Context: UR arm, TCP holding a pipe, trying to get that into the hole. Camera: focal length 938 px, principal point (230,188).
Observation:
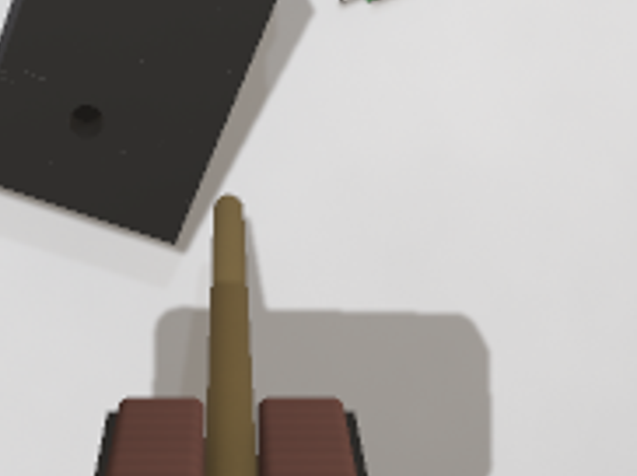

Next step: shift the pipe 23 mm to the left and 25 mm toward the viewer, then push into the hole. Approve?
Not yet. Swing the pipe's back end 8° to the right, pivoting on its tip. Then make that move, and push it straight in.
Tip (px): (228,208)
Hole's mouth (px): (86,121)
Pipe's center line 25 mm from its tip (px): (228,257)
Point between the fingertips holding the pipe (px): (231,456)
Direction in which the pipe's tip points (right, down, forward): [-0.01, -0.33, 0.94]
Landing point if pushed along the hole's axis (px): (228,207)
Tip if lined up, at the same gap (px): (86,122)
